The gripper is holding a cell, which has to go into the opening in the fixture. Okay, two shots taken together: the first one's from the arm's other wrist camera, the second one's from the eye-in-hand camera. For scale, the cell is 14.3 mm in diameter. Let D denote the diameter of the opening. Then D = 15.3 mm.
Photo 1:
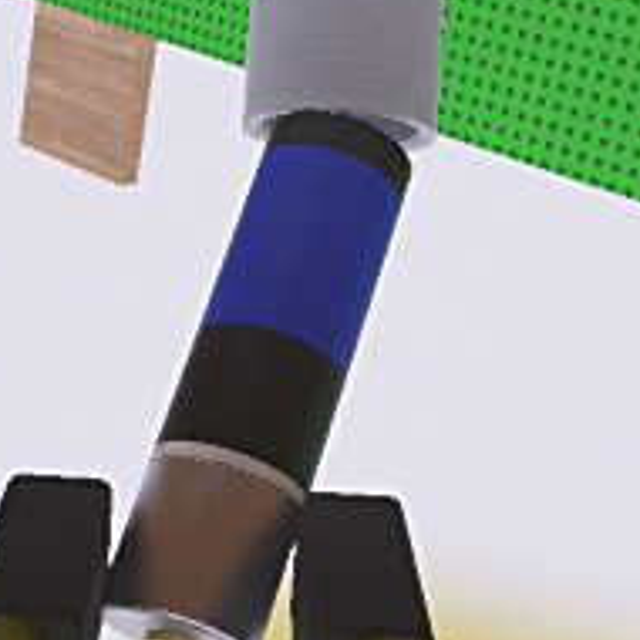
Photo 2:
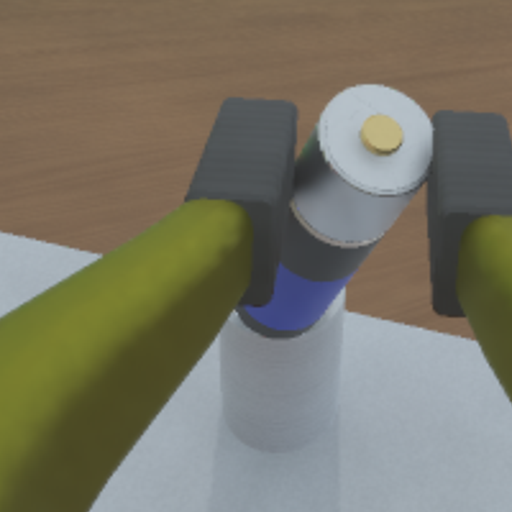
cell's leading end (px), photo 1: (342, 150)
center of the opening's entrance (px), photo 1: (339, 133)
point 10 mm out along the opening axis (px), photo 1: (333, 233)
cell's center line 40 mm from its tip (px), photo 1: (211, 530)
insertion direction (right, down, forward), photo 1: [0.06, -0.99, 0.15]
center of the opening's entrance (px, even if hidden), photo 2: (281, 284)
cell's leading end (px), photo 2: (278, 292)
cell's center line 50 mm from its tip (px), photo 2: (380, 137)
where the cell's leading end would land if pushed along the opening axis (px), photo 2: (278, 302)
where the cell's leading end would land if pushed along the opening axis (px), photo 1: (343, 125)

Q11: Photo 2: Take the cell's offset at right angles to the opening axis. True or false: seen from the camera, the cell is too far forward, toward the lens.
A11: True

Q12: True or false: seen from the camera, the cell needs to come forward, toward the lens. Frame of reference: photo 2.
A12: False

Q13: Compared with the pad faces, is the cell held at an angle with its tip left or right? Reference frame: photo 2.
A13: left

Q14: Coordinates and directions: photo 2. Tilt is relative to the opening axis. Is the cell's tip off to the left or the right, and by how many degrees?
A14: The left, 13.3°

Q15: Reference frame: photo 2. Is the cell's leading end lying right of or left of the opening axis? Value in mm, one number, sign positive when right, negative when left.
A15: 0

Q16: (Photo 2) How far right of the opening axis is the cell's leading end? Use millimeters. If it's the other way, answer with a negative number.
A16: 0

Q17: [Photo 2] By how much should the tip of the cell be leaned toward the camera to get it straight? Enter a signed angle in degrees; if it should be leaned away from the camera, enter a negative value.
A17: 17.3°

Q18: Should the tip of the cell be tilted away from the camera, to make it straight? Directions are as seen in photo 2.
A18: No
